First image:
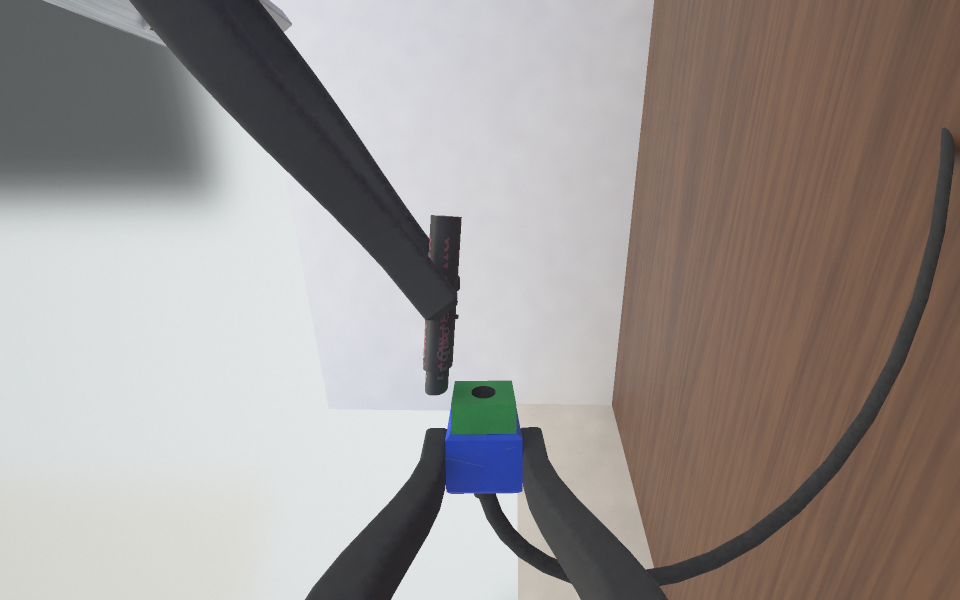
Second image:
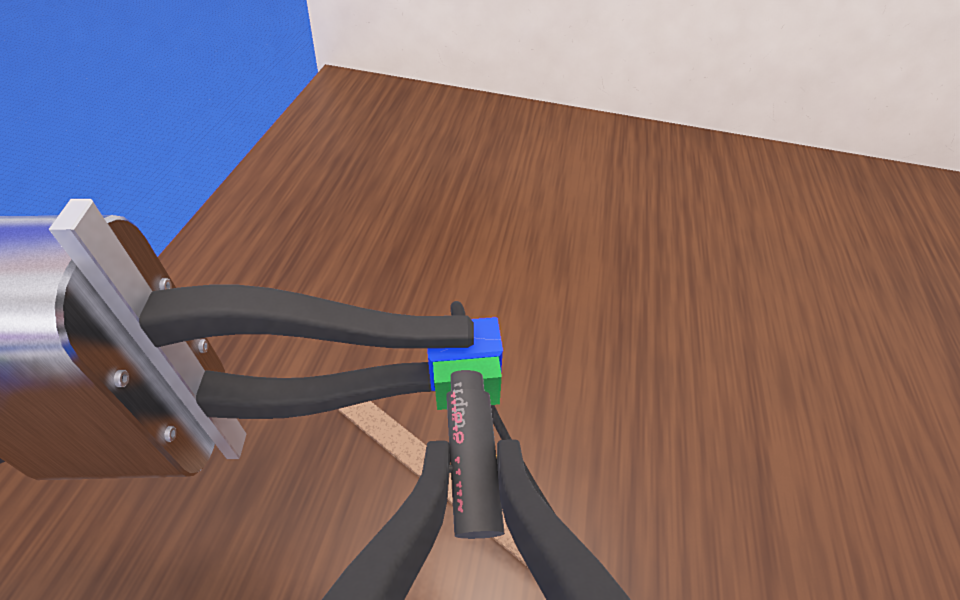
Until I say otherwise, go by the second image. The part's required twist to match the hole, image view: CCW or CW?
CCW
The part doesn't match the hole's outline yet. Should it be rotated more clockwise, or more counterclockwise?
It should be rotated more counterclockwise.
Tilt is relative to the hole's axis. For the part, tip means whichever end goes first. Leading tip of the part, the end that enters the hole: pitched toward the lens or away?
Toward the lens
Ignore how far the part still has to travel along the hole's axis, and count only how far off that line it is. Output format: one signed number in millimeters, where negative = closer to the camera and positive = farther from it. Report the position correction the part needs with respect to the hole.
12.8
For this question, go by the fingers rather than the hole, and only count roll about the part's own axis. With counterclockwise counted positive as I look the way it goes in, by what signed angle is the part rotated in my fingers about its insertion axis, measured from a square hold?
-14°
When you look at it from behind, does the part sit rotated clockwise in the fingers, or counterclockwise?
clockwise
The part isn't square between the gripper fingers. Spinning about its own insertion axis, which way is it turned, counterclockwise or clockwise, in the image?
clockwise
